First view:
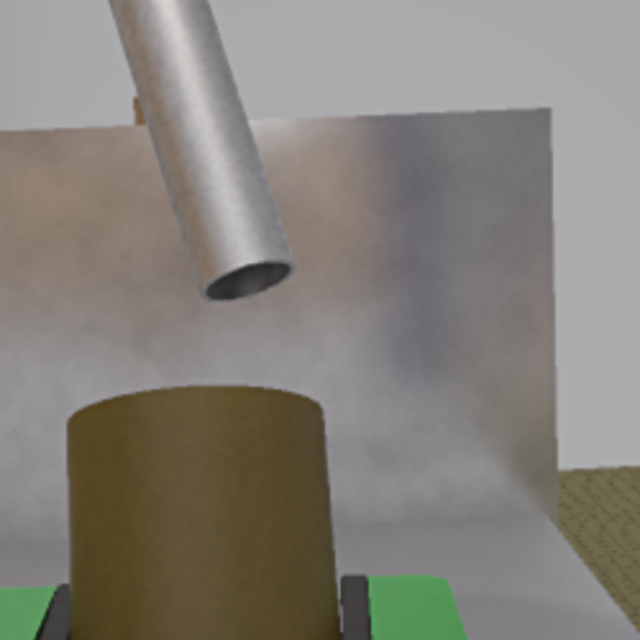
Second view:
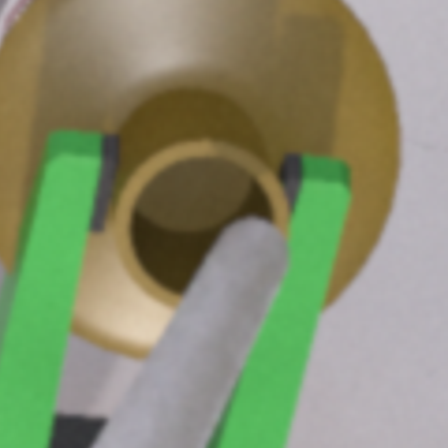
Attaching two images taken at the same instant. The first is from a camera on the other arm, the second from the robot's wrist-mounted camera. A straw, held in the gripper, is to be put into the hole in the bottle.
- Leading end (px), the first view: [248, 281]
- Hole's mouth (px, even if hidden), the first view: [196, 421]
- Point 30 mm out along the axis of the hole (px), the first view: [179, 89]
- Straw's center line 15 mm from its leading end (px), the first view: [197, 124]
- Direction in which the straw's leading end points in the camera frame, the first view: [0.31, 0.92, -0.23]
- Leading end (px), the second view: [252, 256]
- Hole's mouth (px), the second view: [202, 228]
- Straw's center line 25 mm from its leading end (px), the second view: [215, 326]
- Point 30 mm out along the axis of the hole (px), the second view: [220, 305]
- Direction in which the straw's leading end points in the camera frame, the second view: [0.21, -0.42, 0.88]
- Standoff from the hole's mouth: 11.9 mm
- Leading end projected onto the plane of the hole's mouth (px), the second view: [244, 227]
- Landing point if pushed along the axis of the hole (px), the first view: [256, 418]

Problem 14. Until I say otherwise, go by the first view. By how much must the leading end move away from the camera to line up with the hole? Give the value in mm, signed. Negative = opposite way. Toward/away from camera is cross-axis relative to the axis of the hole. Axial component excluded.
-0.3

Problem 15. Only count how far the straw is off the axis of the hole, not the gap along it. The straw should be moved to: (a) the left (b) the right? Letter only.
a

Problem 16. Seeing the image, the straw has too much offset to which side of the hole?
The right

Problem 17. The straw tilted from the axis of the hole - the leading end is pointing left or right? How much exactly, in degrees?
13.4 degrees right
